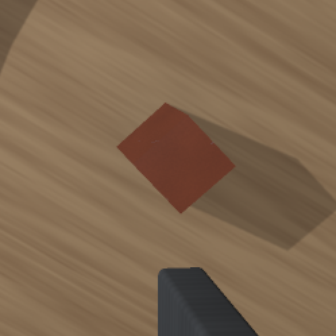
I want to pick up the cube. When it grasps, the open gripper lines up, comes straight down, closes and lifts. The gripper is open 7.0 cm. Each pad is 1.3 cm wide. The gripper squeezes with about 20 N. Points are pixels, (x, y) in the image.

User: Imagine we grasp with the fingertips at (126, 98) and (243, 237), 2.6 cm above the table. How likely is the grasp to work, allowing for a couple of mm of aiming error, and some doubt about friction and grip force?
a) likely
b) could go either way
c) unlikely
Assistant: b
